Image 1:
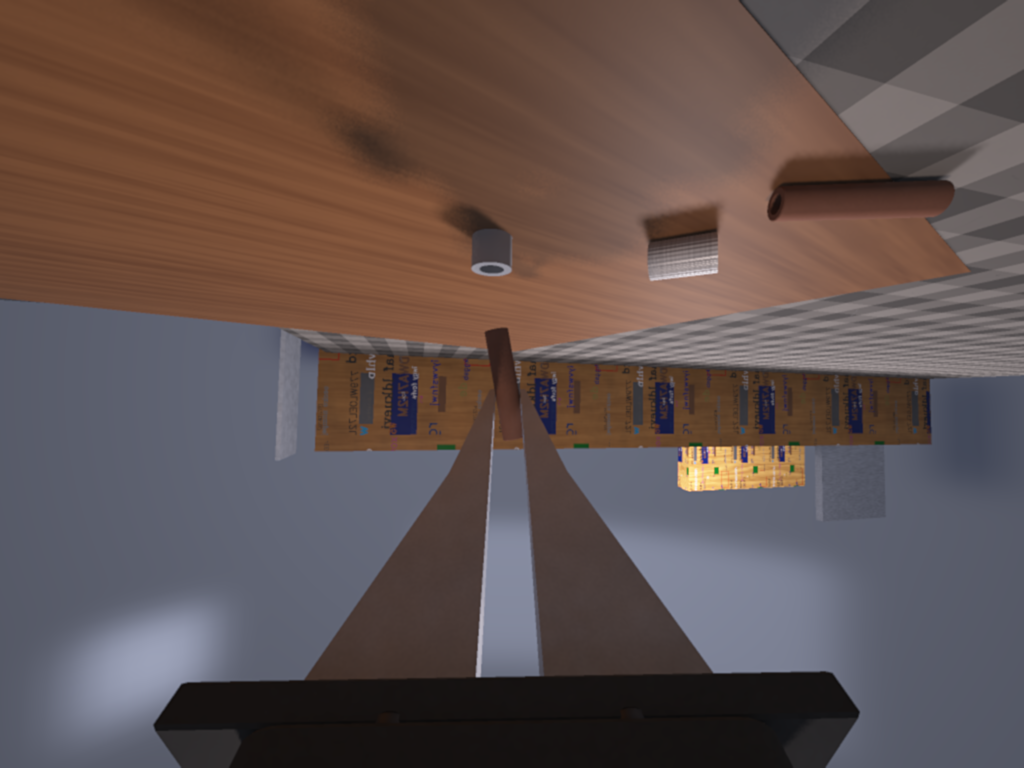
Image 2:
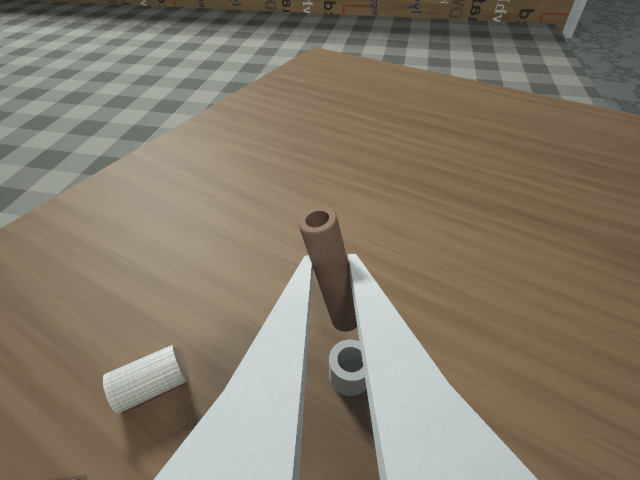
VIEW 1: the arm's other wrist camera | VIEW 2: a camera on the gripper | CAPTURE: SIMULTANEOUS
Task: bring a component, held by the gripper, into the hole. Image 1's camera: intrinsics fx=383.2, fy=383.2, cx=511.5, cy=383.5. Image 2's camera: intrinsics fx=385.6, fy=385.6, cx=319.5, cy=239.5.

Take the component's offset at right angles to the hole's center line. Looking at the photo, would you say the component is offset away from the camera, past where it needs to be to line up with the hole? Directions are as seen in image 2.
Yes
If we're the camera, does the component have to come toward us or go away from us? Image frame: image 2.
toward us
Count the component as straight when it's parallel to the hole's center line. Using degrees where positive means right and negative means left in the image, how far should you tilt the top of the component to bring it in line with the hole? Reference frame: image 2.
11°
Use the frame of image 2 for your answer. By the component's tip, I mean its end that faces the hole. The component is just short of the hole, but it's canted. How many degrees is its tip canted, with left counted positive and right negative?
-11°
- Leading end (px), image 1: (496, 330)
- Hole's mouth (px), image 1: (491, 269)
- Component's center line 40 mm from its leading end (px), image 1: (511, 418)
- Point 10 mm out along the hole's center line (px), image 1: (491, 291)
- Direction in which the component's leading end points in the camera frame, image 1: [-0.17, -0.98, 0.03]
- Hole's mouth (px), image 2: (351, 359)
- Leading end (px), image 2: (346, 318)
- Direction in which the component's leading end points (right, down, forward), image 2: [0.21, 0.69, 0.69]
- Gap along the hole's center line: 27 mm
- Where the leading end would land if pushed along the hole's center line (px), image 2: (344, 355)
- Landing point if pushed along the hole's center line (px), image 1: (497, 271)
